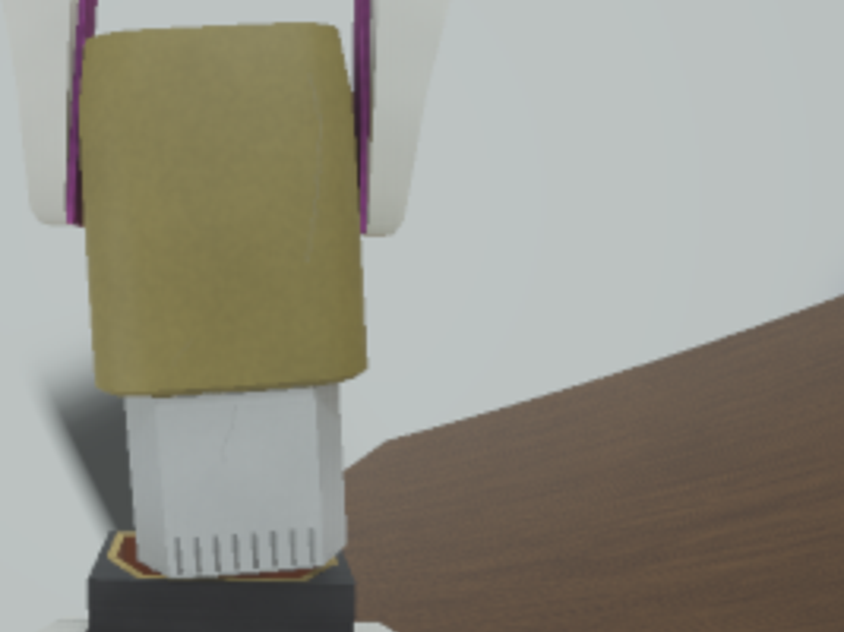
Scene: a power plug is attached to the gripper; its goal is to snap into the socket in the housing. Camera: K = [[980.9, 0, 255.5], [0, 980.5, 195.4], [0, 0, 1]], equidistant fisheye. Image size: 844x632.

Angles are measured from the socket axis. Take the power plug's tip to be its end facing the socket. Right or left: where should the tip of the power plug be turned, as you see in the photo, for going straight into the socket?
left

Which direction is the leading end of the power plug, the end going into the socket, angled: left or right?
right

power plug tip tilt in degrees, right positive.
5

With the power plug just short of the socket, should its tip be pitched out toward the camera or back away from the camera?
Out toward the camera

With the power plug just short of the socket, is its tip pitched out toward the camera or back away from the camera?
Back away from the camera

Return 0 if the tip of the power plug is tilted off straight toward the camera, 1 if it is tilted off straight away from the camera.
1

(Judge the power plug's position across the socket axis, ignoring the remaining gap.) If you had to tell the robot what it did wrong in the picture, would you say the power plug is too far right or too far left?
I'd say it's too far right.

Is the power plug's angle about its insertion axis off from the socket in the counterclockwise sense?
Yes.
